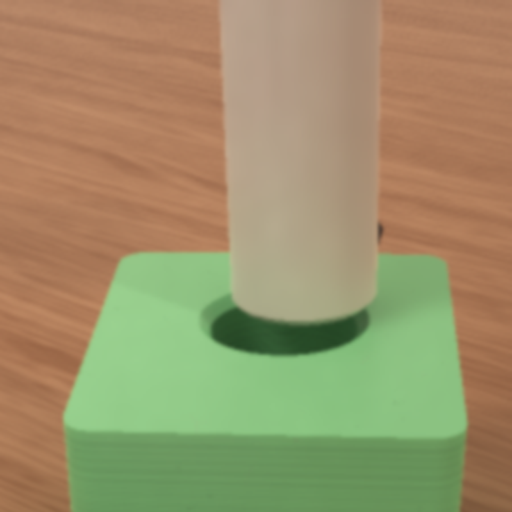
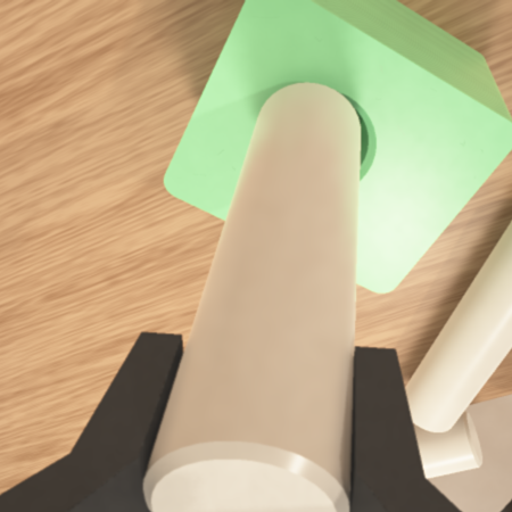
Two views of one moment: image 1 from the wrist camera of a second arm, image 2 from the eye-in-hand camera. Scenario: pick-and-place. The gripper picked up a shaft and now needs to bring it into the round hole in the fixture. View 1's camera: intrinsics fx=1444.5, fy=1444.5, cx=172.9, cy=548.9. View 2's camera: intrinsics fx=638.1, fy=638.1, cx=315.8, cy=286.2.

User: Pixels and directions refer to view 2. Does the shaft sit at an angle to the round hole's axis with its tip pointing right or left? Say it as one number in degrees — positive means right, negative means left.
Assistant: 1
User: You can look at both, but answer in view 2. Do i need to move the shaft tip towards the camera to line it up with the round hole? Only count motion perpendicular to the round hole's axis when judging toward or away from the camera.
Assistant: No
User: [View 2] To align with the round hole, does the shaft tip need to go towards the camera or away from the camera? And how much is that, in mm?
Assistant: Away, 4.7 mm
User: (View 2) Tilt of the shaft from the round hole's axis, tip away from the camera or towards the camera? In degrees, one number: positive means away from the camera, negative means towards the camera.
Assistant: -1
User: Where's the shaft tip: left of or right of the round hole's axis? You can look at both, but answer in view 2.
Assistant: Left
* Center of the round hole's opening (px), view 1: (283, 318)
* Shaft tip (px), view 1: (303, 298)
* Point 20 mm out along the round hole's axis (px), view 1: (284, 210)
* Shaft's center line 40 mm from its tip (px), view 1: (300, 72)
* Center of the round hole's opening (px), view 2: (317, 145)
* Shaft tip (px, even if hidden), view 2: (308, 130)
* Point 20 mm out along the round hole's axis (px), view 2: (313, 184)
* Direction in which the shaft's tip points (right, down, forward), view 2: [0.07, -0.64, 0.77]
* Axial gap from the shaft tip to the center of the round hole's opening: 2.1 mm
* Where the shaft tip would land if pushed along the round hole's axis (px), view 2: (309, 127)
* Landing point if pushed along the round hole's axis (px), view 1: (303, 309)
